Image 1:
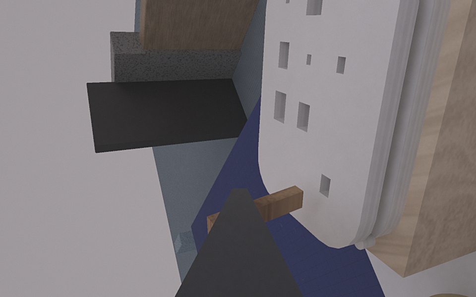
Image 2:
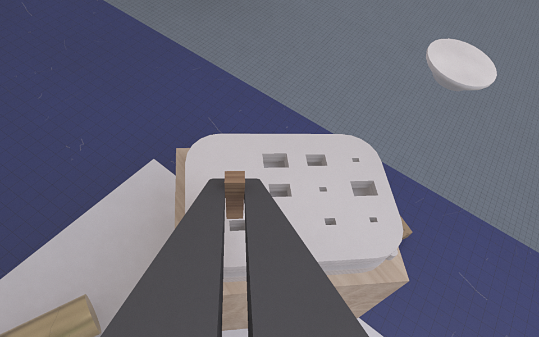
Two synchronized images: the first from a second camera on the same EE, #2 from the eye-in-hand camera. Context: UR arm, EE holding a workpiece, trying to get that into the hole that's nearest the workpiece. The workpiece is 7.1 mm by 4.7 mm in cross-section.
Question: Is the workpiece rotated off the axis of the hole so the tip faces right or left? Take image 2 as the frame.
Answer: Right

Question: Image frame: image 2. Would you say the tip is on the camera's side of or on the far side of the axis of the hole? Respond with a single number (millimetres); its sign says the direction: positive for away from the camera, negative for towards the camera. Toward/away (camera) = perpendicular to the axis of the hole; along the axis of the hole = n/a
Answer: -0.5

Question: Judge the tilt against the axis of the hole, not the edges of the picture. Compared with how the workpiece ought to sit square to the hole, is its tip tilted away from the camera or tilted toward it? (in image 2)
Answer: Away from the camera
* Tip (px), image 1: (298, 196)
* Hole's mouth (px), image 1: (324, 185)
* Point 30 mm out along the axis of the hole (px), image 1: (253, 199)
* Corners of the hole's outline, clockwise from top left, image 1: (321, 173), (330, 179), (328, 198), (319, 191)
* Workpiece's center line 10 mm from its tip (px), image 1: (276, 204)
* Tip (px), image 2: (234, 213)
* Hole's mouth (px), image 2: (237, 225)
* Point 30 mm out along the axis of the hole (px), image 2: (244, 191)
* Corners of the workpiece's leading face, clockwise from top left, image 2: (226, 208), (242, 208), (243, 218), (226, 219)
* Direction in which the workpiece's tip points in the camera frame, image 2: [-0.08, 0.47, 0.88]
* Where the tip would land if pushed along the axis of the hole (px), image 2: (232, 225)
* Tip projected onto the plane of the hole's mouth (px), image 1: (324, 191)

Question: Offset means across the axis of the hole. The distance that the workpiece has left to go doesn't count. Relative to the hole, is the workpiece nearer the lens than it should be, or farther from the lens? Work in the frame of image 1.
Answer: Farther

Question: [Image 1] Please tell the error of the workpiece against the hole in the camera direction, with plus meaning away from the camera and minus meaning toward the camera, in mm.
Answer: +1.2 mm
